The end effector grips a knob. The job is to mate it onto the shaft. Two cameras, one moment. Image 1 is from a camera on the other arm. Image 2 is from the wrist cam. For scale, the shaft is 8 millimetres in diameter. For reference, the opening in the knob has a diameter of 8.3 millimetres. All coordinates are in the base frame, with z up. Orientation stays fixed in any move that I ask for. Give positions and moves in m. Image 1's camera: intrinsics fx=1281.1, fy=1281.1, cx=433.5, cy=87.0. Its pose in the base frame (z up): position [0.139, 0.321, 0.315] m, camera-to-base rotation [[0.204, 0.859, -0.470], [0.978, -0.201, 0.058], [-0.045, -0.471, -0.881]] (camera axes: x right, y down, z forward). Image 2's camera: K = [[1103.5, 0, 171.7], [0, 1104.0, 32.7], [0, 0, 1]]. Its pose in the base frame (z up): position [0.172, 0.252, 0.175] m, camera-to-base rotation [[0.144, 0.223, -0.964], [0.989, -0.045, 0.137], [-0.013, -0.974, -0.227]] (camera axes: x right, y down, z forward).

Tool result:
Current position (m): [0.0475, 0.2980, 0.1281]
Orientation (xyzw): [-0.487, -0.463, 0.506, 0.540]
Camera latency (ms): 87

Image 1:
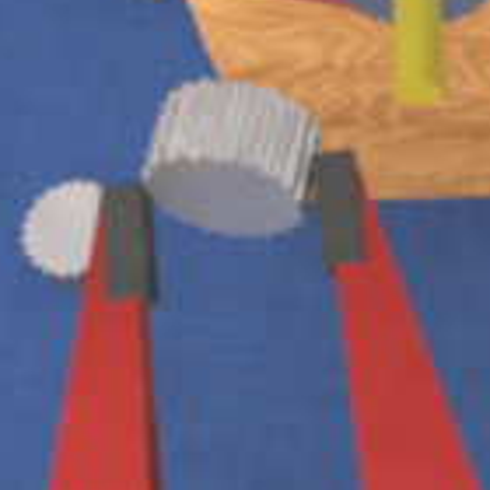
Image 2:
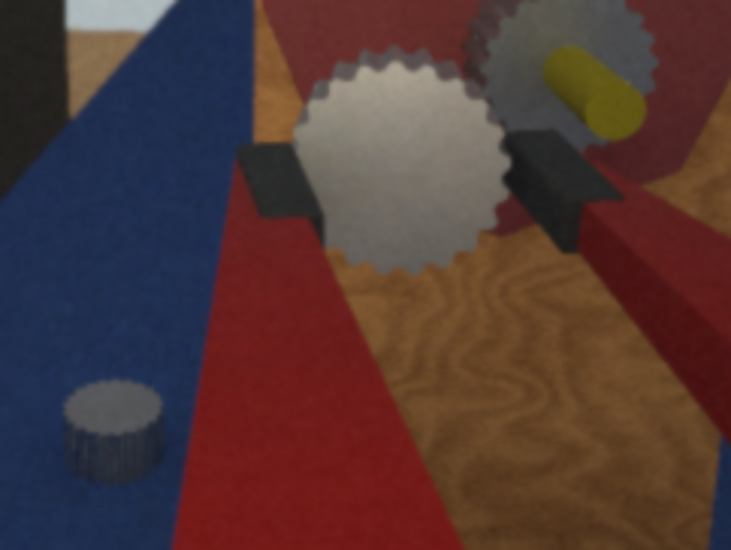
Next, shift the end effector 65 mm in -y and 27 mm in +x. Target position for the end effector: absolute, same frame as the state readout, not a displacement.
[0.0745, 0.2330, 0.1281]

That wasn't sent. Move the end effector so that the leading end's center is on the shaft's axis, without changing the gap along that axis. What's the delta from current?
[0.0056, 0.0287, 0.0037]
